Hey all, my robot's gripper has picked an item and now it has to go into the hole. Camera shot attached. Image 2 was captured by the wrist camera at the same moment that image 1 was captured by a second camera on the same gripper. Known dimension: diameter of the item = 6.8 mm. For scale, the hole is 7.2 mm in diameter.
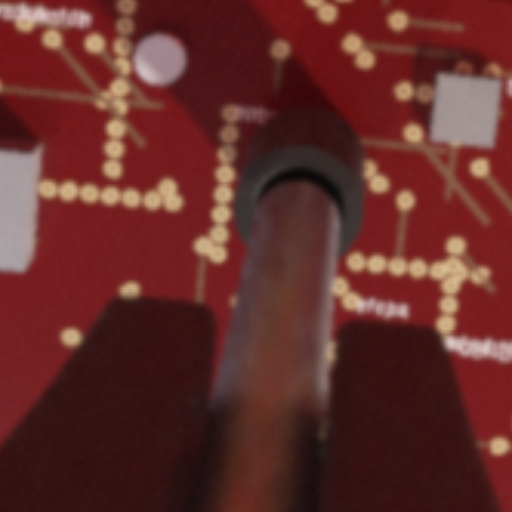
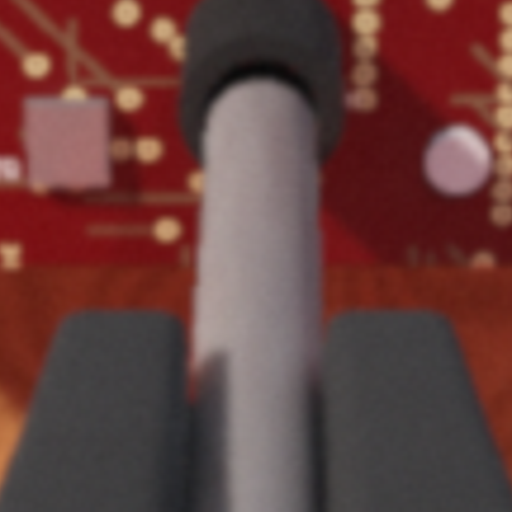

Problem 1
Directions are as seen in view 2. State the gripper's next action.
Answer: It's lined up and straight, so guide it straight in.
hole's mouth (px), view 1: (298, 209)
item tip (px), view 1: (296, 222)
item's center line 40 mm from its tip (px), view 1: (260, 459)
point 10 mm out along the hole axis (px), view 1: (291, 252)
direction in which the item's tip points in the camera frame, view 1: [-0.01, -0.18, 0.98]
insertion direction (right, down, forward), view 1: [0.00, -0.18, 0.98]
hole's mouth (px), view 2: (261, 114)
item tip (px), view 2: (261, 132)
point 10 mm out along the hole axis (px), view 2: (261, 175)
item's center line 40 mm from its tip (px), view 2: (257, 437)
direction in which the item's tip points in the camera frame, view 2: [0.01, -0.50, 0.86]
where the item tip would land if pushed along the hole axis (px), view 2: (261, 113)
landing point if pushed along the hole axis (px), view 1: (298, 209)
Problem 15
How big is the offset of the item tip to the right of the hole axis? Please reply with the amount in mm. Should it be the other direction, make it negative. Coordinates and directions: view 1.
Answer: 0
